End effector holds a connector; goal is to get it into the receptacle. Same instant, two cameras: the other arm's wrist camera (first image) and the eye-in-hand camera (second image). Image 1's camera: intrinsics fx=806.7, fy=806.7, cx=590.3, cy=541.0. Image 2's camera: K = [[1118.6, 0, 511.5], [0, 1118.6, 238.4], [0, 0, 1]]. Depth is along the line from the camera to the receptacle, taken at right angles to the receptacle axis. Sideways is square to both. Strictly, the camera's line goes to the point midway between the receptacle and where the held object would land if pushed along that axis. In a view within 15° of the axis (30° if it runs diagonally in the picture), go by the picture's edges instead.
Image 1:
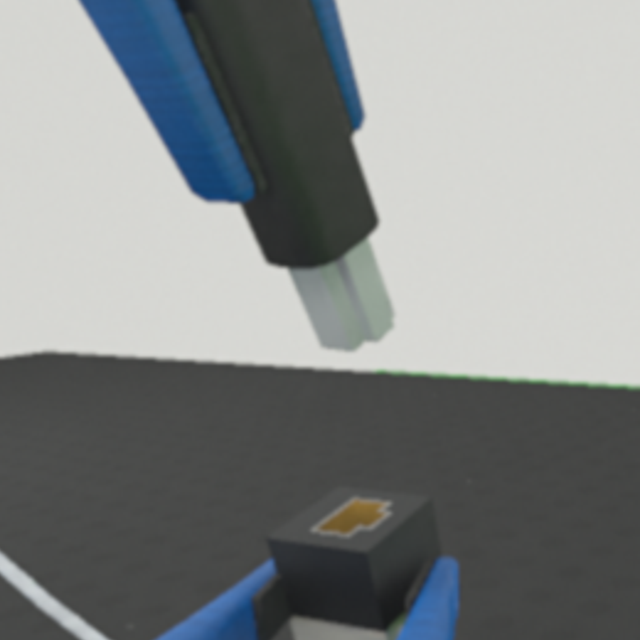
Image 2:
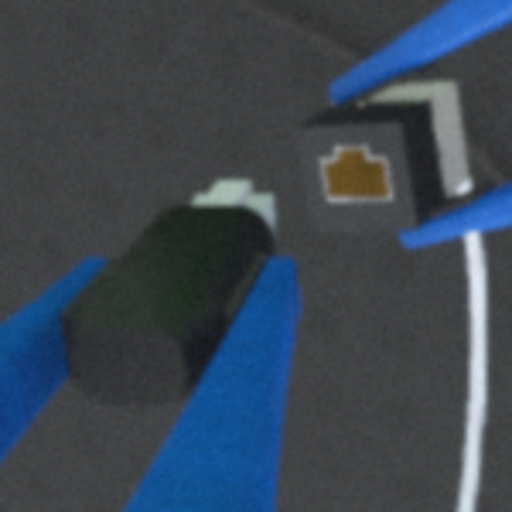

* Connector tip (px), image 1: (359, 332)
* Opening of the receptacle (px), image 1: (351, 516)
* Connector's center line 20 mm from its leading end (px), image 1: (311, 209)
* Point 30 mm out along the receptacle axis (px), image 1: (313, 348)
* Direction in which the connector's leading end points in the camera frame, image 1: [0.15, 0.71, 0.69]
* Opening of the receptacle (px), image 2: (356, 179)
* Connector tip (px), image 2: (237, 214)
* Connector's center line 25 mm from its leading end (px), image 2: (196, 273)
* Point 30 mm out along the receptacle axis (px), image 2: (281, 239)
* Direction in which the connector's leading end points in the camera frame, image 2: [-0.01, -0.34, 0.94]
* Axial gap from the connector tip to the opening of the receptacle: 31 mm
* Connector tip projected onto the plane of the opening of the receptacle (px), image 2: (321, 155)
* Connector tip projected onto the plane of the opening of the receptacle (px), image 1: (393, 504)
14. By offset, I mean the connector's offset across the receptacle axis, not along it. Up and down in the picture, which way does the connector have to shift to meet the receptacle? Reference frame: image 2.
Down
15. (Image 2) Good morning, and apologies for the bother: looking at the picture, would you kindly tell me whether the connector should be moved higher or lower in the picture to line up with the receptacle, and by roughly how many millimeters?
Lower, by 7 mm
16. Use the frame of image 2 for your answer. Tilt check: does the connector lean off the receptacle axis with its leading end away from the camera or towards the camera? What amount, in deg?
14.4 degrees away
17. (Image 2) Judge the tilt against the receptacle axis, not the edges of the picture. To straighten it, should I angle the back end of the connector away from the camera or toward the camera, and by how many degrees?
Away from the camera, 14.4 degrees
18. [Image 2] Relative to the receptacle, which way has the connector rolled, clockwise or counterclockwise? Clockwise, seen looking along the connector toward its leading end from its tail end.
Clockwise
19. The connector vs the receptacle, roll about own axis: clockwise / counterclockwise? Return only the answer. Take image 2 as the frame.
Clockwise
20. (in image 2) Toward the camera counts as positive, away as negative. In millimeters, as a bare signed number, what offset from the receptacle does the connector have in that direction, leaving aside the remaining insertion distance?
-3
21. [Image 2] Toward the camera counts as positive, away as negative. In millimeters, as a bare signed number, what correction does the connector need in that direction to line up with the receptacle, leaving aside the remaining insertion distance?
3
